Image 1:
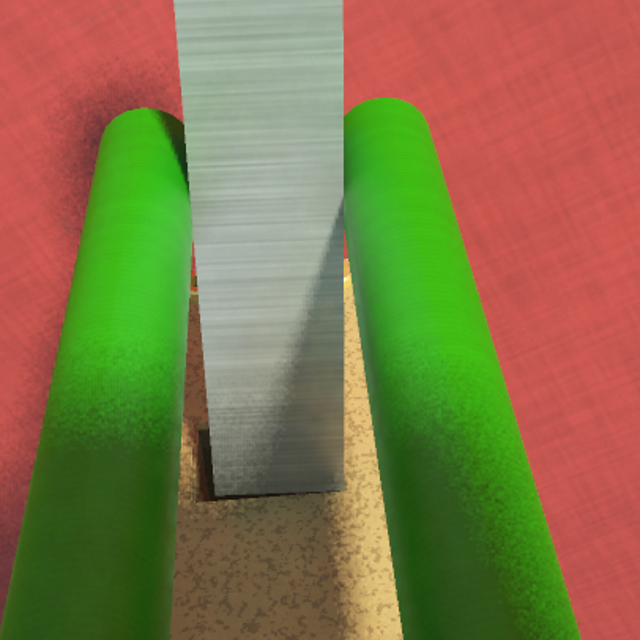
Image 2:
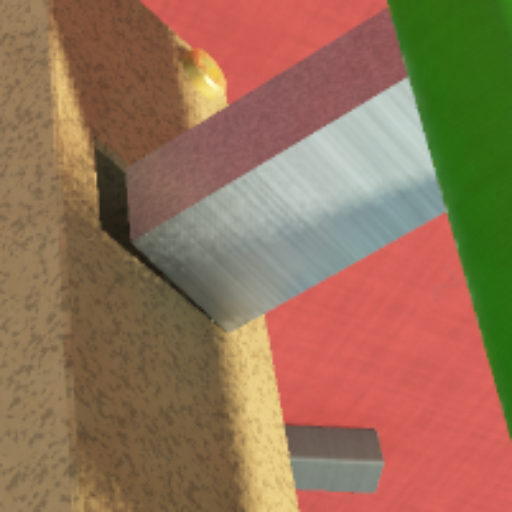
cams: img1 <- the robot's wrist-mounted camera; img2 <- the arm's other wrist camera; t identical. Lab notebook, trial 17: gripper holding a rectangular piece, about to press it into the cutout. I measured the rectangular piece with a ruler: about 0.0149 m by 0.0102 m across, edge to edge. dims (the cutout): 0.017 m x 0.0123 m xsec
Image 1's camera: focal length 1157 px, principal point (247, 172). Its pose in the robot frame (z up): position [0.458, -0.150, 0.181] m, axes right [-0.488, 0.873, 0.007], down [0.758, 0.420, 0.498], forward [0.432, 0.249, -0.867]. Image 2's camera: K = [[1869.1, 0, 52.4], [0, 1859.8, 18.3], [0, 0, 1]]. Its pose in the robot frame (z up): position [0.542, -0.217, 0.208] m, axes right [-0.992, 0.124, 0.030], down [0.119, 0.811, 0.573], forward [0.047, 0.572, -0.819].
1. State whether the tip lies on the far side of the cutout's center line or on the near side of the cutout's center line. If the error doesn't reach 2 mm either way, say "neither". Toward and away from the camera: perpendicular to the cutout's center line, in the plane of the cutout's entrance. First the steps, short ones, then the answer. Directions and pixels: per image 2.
Image 2: tip at (176, 250), cutout at (160, 234)
Image 1: tip at (278, 461), cutout at (266, 455)
Let g be the gap along the axis, d the offset away from image 2's camera, and s the offset downward in image 2
s ≈ 2.1 mm
In image 2 it looks 0.4 mm out along the axis: 0.92 g + 0.38 d = 0.4
In image 1 it looks 1.3 mm across the axis (right is positive): 0.65 d + 0.76 s = 1.3
Solving: g = 0.6 mm, d = -0.5 mm
=> neither
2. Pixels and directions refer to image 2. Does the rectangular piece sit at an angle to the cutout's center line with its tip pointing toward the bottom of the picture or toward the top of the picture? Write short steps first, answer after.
Tip at (176, 250)
20 mm back along its center line: (356, 145)
If it were straight, that would be at (348, 135)
The difference has a component of 12.0 px toward the bottom of the picture
At about 11.28 px/mm, that's 12.0 / 11.28 = 1.1 mm
Its back end leans asin(1.1 / 20) = 3° that way, so its tip points toward the top of the picture
=> up
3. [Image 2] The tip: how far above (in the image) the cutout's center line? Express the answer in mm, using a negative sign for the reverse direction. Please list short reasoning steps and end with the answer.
Tip at (176, 250), cutout at (160, 234)
Gap along the axis ≈ 0.6 mm
Pushed straight in, it lands at (171, 254)
Its miss has a component of 22.9 px toward the bottom of the picture
Scale that way ≈ 10.76 px/mm
Offset = 22.9 / 10.76 = 2.1 mm
=> -2.1
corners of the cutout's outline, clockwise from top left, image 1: (198, 426), (333, 415), (341, 487), (195, 499)
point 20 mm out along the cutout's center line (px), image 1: (250, 323)
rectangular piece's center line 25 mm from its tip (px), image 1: (271, 292)
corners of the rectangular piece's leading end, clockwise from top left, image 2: (125, 168), (219, 258), (229, 333), (130, 242)
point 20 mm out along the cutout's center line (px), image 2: (330, 119)
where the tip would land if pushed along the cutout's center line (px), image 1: (278, 465)
